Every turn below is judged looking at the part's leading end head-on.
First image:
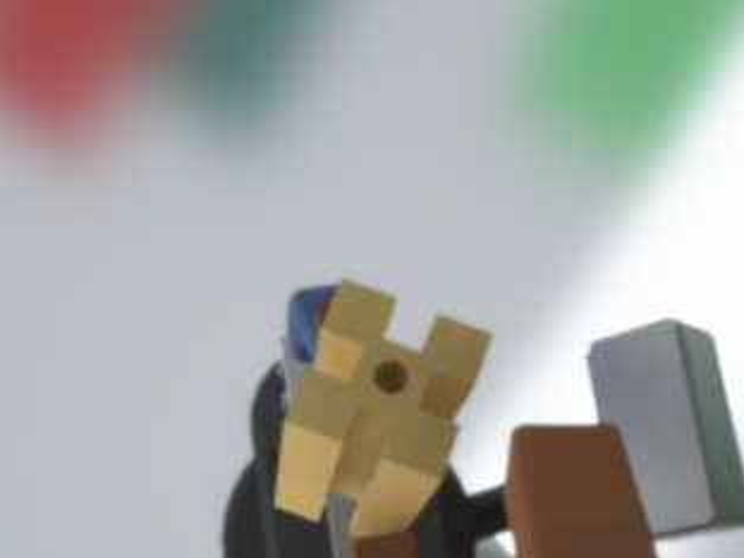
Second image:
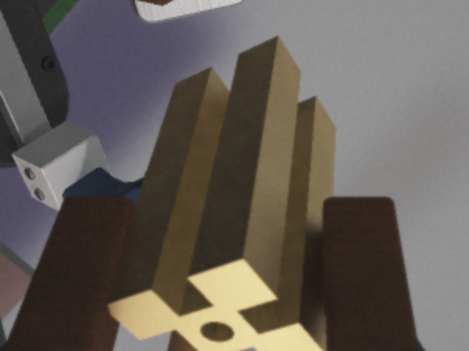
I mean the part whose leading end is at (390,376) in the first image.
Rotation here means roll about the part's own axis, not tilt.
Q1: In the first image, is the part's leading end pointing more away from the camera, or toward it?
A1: Toward
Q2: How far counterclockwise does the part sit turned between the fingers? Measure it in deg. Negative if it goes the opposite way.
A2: -29.0
